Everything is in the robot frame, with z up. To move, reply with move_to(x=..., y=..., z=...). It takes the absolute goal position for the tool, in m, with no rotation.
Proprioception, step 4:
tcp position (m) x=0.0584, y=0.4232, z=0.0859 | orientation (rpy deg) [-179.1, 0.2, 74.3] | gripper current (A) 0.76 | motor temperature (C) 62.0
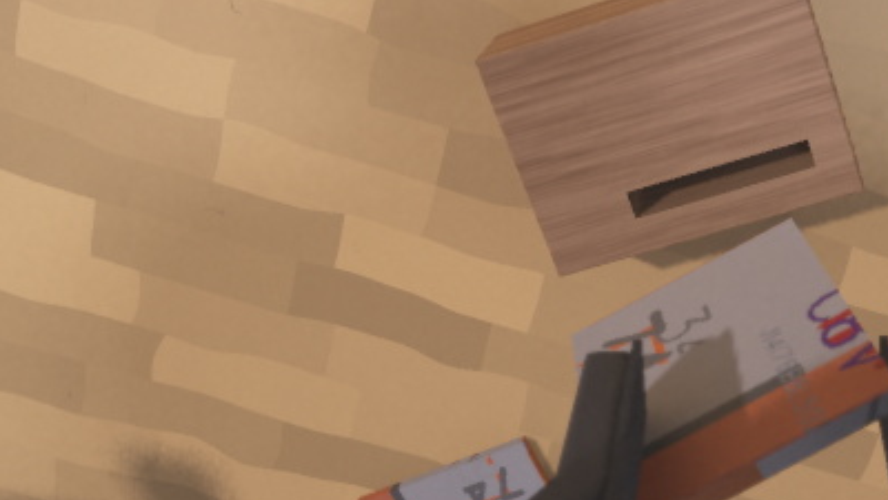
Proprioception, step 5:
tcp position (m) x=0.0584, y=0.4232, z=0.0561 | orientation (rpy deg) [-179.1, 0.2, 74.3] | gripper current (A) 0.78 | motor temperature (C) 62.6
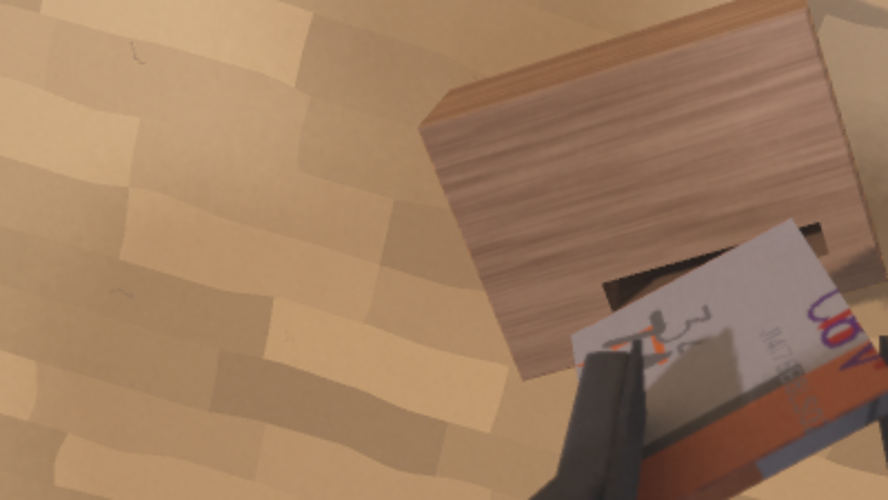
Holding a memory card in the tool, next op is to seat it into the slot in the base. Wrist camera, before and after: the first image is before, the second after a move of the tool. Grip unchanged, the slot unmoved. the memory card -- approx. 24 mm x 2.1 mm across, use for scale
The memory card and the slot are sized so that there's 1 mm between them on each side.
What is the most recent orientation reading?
[-179.1, 0.2, 74.3]
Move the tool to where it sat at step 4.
move_to(x=0.0584, y=0.4232, z=0.0859)
